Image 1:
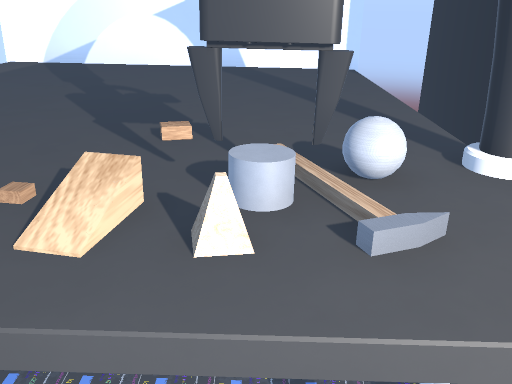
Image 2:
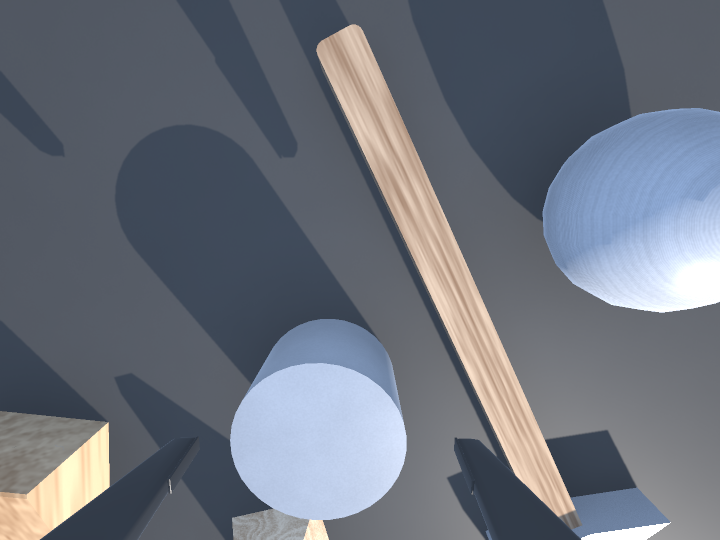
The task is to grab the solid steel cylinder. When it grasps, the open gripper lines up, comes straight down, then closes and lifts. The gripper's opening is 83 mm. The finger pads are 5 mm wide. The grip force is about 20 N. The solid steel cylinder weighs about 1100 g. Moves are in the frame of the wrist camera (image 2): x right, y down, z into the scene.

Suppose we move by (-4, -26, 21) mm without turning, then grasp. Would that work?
No.
